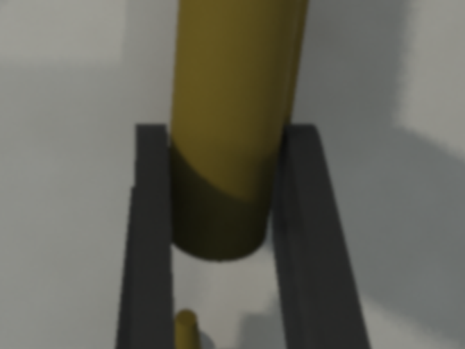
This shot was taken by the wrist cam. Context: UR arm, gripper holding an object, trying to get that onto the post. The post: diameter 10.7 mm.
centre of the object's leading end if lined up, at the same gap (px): (190, 232)
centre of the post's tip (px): (186, 317)
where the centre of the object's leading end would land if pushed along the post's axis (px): (209, 312)
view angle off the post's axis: 38°
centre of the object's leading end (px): (215, 228)
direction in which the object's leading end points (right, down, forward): [-0.04, 0.84, 0.55]
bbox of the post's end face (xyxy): [175, 308, 197, 326]

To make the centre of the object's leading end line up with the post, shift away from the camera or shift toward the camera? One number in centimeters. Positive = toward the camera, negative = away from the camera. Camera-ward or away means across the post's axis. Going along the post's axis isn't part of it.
+0.11

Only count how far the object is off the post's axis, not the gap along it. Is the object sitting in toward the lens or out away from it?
out
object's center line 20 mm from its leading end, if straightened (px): (222, 115)

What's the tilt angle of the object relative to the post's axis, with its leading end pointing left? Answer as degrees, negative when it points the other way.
+2

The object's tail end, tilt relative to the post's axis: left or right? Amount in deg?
2° right
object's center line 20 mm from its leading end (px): (227, 106)
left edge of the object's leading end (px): (163, 223)
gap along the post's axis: 1.79 cm
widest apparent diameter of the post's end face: 22 px
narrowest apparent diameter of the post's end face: 18 px

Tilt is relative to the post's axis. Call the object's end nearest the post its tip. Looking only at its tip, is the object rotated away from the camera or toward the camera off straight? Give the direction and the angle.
Toward the camera, 6°

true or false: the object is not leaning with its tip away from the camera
true
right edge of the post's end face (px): (197, 318)
